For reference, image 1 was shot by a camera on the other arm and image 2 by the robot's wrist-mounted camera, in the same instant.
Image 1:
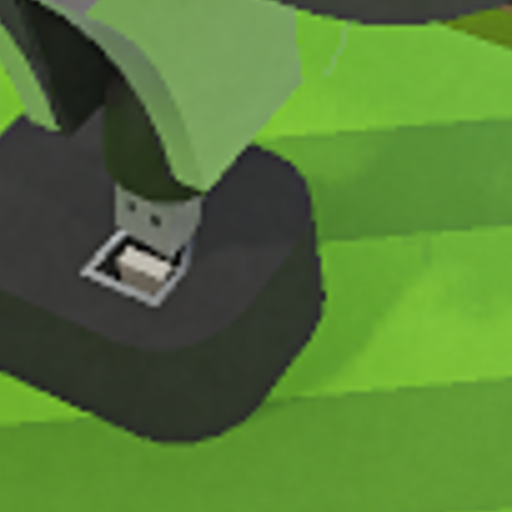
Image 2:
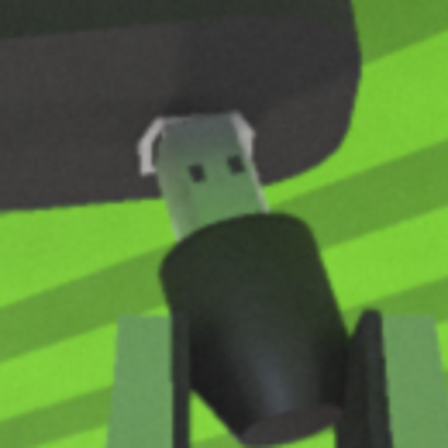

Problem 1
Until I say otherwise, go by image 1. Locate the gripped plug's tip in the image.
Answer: (162, 222)
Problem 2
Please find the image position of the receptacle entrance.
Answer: (144, 258)
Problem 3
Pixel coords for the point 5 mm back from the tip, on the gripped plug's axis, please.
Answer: (163, 196)
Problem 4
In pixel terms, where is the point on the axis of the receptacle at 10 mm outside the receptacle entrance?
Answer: (133, 202)
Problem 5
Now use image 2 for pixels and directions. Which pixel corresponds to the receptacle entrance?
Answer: (196, 142)
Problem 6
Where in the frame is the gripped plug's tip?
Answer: (197, 138)
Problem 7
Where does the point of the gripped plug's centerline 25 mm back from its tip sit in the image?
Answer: (275, 381)
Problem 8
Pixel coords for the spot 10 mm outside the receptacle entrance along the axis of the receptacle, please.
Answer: (207, 236)
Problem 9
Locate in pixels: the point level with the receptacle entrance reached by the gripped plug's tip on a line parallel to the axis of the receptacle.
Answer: (195, 120)
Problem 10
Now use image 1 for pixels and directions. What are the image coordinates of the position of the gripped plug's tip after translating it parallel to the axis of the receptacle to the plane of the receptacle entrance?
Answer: (164, 233)
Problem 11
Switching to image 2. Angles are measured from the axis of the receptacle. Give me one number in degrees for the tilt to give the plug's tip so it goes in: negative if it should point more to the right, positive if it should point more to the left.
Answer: -9°
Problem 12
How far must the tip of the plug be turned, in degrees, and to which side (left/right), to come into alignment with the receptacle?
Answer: 9 degrees, right
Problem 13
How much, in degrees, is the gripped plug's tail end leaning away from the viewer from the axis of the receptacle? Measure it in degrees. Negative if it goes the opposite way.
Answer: -2
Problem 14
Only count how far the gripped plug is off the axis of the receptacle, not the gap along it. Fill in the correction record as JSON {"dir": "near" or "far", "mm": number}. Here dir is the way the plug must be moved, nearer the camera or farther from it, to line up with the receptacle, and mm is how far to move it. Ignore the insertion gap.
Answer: {"dir": "far", "mm": 4.0}
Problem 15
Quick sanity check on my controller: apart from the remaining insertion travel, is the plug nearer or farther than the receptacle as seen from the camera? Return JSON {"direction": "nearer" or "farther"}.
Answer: {"direction": "nearer"}
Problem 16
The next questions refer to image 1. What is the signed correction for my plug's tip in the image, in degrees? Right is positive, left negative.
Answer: 8°
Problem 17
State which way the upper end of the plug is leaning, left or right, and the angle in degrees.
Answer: Right, 8 degrees
